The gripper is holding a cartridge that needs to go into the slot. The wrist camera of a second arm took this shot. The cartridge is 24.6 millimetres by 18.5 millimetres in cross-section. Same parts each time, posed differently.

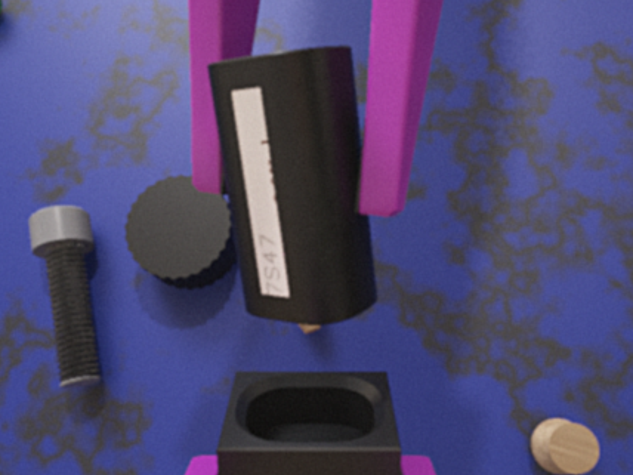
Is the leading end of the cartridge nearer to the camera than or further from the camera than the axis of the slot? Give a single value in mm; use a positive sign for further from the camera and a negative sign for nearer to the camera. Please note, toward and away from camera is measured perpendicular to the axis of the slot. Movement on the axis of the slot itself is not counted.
-2.0
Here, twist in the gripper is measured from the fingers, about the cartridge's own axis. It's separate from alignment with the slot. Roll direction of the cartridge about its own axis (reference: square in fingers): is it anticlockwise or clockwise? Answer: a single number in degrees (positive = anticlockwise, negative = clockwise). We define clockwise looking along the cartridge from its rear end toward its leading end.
-9.0
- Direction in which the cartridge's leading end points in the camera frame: [0.12, 0.96, 0.24]

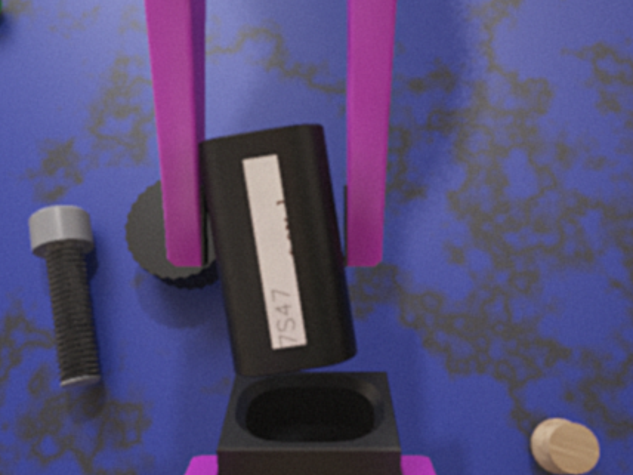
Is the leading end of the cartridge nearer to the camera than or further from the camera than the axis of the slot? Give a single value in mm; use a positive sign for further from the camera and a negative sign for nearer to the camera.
1.7
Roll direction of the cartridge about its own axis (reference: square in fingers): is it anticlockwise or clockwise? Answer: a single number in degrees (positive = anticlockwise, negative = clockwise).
-1.2
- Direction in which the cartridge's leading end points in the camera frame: [0.15, 0.99, 0.06]

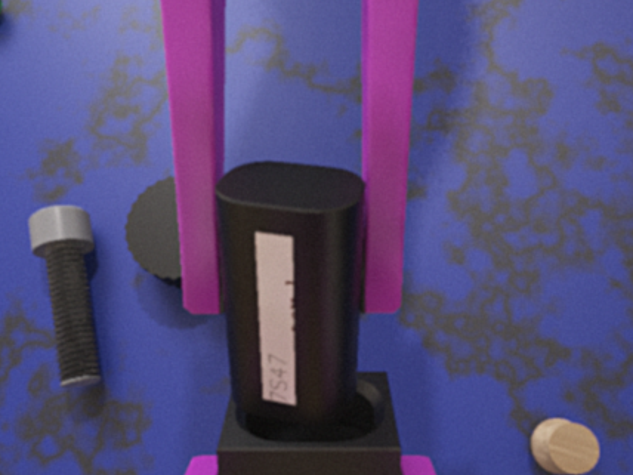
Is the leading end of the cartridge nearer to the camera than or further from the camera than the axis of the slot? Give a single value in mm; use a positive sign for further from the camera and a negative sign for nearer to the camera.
0.7
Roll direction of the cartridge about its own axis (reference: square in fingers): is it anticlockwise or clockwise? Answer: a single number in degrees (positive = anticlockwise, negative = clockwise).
-14.8
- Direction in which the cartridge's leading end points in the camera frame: [-0.01, 0.88, 0.48]
